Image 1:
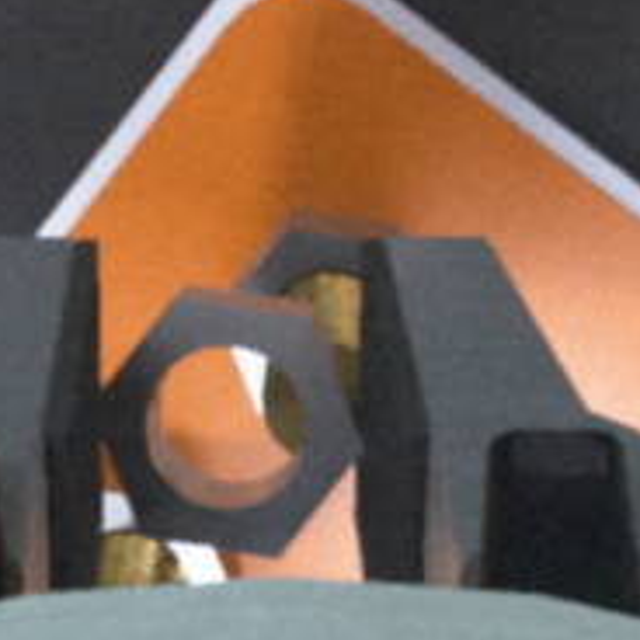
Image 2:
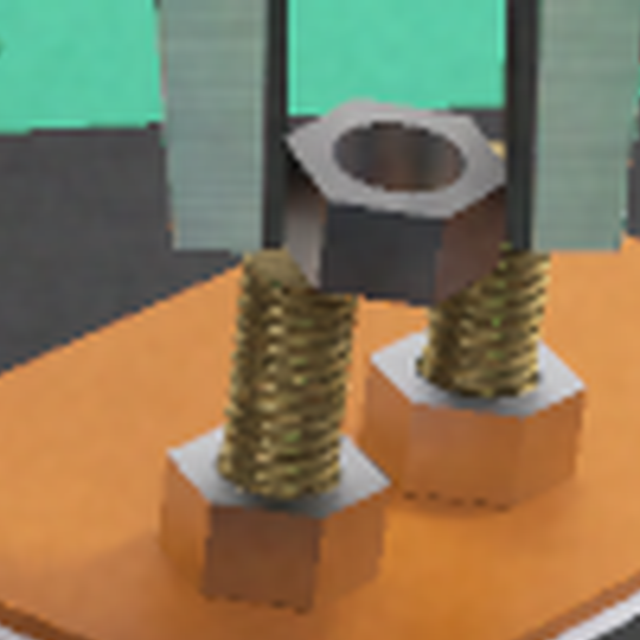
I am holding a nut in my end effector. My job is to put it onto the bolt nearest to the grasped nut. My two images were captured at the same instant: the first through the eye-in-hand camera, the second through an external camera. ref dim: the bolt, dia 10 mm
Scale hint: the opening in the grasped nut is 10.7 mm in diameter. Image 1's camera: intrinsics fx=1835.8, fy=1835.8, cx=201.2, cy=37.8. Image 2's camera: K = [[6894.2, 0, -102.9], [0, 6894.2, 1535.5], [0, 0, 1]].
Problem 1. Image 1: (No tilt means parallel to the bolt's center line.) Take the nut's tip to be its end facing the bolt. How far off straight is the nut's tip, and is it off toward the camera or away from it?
8°, away from the camera

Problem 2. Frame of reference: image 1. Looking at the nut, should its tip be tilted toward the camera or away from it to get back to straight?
toward

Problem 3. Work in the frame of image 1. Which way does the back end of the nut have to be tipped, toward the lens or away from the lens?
Away from the lens

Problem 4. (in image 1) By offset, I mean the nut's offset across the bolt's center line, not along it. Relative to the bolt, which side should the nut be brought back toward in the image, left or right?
Right

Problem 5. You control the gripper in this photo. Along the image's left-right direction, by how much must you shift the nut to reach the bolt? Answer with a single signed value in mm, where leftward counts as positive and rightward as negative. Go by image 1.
-6.4 mm
